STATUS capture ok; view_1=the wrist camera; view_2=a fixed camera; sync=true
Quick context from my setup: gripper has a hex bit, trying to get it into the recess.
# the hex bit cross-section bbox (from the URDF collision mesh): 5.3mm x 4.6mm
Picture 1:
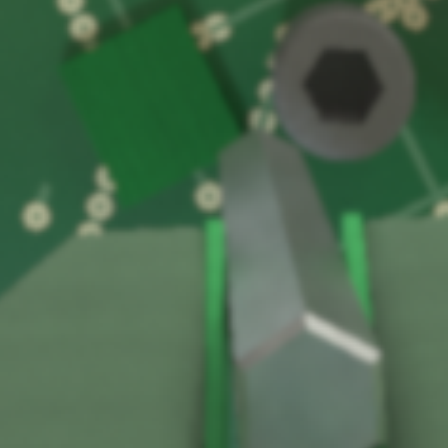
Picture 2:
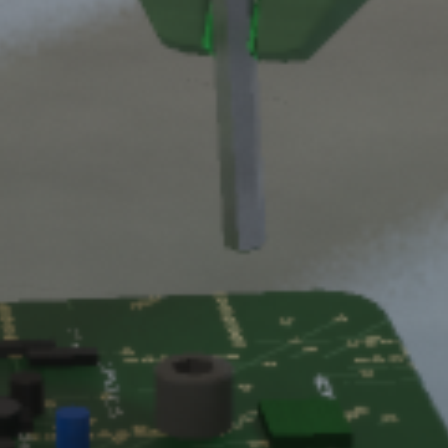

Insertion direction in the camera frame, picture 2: [0.02, 0.98, 0.22]
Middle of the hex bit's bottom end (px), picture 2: (245, 245)
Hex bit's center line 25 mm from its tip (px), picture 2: (235, 46)
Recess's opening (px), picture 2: (194, 366)
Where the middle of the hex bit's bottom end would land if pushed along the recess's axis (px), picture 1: (260, 127)
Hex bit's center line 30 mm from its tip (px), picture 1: (292, 323)
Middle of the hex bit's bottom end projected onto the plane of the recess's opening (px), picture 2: (244, 365)
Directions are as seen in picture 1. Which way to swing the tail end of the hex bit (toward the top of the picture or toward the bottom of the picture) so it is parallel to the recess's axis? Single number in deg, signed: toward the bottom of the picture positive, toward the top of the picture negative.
1
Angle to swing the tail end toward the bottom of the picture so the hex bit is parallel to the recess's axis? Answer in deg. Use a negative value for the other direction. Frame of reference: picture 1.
1
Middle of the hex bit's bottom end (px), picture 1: (259, 174)
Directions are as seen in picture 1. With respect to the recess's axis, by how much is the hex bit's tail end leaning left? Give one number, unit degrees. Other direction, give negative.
-3
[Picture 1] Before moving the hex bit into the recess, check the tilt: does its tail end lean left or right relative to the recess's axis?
Right
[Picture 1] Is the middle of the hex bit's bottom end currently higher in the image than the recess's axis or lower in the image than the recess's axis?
Lower
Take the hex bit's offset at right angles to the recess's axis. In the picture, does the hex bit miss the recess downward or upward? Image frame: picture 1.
It misses downward in the picture.
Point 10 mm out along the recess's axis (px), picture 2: (193, 288)
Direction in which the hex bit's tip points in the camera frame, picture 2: [0.07, 0.97, 0.22]
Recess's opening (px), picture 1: (343, 86)
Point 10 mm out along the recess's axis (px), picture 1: (351, 110)
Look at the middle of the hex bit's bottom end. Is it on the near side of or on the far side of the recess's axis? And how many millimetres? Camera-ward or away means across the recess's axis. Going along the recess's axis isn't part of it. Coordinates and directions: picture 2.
Far side, 1 mm
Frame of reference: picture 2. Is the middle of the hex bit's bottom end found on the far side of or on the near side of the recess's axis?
Far side
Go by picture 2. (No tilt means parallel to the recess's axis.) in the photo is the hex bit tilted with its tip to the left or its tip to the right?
right
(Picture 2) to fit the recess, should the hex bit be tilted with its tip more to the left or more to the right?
left
